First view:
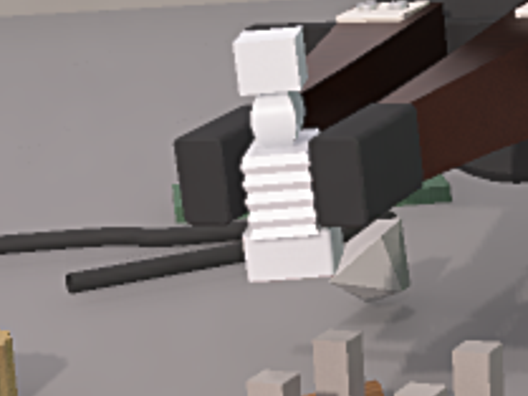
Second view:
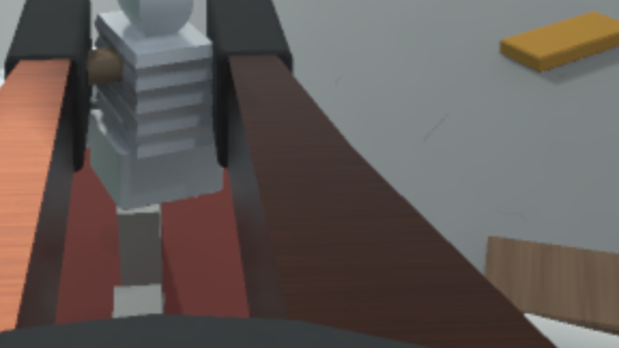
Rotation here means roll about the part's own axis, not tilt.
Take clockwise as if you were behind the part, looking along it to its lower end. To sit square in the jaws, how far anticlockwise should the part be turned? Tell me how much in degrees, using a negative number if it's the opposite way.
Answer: -19
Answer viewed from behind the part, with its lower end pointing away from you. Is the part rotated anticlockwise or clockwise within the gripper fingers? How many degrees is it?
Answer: Anticlockwise, 19°
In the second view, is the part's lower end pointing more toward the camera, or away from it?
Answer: Away
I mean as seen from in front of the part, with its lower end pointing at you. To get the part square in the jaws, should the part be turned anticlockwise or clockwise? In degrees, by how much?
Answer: Anticlockwise, 19°
